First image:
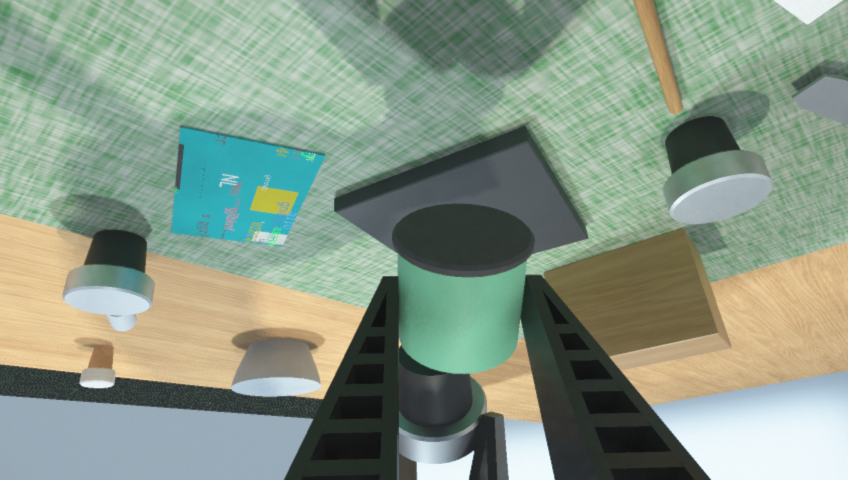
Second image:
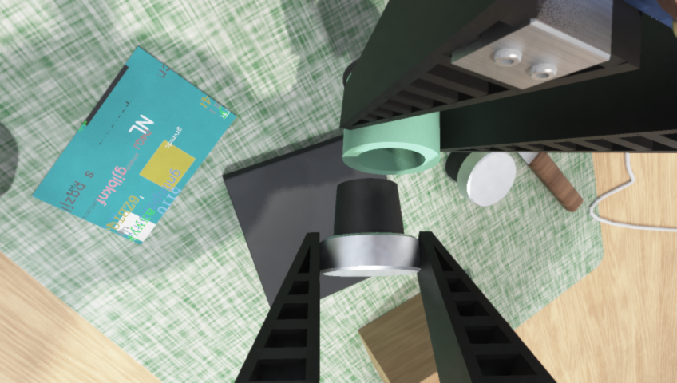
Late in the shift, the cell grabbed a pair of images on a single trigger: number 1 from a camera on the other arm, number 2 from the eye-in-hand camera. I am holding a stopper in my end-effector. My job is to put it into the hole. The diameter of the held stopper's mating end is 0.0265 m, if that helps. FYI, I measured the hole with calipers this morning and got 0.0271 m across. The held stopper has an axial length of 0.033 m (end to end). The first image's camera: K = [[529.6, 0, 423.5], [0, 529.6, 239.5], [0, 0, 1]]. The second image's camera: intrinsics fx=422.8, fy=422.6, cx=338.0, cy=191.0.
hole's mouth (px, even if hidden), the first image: [458, 332]
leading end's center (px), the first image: [432, 352]
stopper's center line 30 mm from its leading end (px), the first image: [435, 418]
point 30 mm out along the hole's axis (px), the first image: [454, 401]
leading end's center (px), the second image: [367, 186]
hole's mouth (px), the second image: [390, 160]
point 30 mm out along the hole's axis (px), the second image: [389, 235]
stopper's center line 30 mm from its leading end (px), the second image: [369, 264]
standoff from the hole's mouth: 11.4 mm
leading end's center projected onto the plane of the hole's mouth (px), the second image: [367, 159]
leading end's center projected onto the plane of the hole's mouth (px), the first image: [432, 325]
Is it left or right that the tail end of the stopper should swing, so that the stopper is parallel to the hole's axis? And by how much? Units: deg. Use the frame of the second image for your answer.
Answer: left, 4°
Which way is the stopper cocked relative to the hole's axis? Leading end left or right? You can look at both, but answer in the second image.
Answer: left
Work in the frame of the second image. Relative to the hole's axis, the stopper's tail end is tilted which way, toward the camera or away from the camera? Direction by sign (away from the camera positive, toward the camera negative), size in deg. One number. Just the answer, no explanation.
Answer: 0
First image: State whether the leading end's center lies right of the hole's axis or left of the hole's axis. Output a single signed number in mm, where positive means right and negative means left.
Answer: -8.3
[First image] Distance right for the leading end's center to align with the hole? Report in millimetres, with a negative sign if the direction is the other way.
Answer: 8.3
